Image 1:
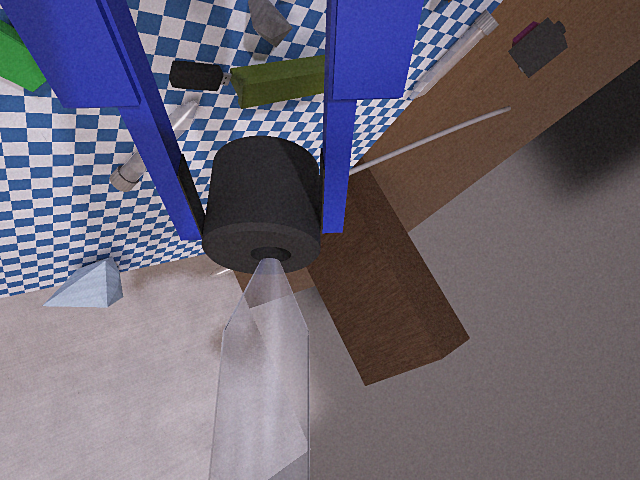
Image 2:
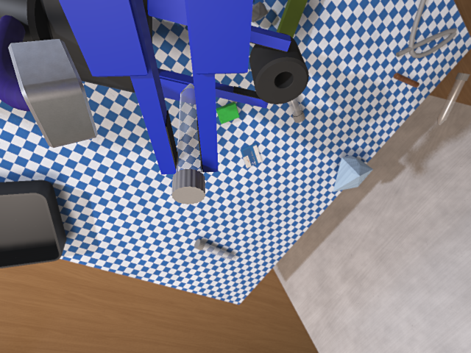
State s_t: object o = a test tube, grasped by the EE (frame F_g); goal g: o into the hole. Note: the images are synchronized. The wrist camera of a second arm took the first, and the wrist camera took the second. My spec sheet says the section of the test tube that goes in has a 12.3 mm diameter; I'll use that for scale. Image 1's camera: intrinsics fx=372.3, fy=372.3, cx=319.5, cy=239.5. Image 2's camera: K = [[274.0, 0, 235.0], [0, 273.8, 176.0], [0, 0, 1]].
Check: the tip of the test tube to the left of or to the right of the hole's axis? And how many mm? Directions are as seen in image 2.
Left, 65.1 mm
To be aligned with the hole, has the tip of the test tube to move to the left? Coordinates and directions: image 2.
No
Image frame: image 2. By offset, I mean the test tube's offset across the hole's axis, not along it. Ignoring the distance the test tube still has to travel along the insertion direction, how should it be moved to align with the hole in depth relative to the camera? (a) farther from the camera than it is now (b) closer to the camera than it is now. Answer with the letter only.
a
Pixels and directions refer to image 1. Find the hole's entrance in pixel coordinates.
(270,255)
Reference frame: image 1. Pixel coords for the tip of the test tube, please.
(270,261)
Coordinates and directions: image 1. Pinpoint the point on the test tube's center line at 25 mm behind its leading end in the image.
(261,444)
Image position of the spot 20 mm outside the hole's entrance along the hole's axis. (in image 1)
(268,308)
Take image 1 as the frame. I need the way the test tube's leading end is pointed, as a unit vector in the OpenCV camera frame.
[-0.02, -0.90, 0.45]
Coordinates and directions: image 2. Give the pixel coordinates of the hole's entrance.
(284,80)
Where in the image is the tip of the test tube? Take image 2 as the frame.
(190,85)
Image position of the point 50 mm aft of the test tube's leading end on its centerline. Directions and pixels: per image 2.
(189,143)
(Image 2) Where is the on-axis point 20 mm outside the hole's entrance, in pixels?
(289,96)
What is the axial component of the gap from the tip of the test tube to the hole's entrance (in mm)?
33.6 mm
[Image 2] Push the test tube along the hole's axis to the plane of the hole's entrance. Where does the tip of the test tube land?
(191,56)
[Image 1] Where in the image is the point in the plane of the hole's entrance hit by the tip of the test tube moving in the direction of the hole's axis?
(277,104)
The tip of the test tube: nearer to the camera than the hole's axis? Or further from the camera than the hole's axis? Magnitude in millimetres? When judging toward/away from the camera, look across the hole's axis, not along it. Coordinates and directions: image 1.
Nearer, 73.9 mm
